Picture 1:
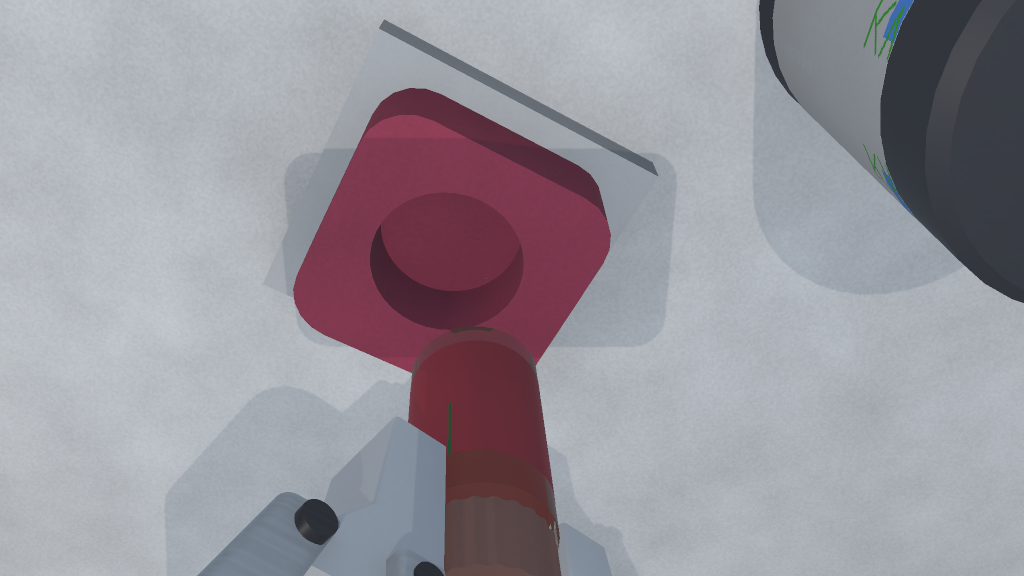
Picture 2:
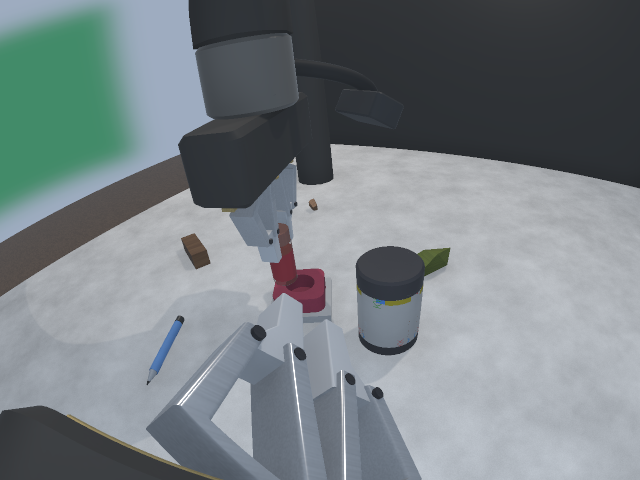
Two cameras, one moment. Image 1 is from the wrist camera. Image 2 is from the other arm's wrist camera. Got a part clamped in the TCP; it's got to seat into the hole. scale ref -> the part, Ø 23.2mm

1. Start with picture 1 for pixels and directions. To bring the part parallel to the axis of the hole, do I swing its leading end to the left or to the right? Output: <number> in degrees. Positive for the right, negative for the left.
3

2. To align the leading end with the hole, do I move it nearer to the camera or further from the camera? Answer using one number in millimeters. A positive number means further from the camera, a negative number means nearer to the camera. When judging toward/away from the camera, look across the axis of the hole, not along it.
-14.8

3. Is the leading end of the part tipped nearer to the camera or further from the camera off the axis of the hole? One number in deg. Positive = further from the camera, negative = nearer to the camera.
-1

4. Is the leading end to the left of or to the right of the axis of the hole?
Right
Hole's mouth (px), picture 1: [446, 264]
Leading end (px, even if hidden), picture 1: [474, 372]
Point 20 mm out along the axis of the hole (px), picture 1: [439, 316]
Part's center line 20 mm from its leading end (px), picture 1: [476, 442]
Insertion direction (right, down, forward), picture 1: [0.00, -0.48, 0.88]
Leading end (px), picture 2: [285, 279]
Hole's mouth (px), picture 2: [300, 283]
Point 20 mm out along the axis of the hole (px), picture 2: [297, 266]
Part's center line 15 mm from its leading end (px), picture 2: [283, 267]
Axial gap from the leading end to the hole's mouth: 14.4 mm
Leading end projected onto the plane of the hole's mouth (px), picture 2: [288, 291]
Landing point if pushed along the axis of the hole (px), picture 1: [476, 332]

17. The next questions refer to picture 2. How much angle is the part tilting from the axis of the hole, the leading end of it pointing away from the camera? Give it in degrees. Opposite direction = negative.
3

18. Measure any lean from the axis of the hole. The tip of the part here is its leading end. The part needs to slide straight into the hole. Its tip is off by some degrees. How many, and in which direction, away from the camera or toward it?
3 degrees, away from the camera.

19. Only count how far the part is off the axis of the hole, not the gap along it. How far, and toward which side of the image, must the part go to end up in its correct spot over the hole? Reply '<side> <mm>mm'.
right 13.2mm
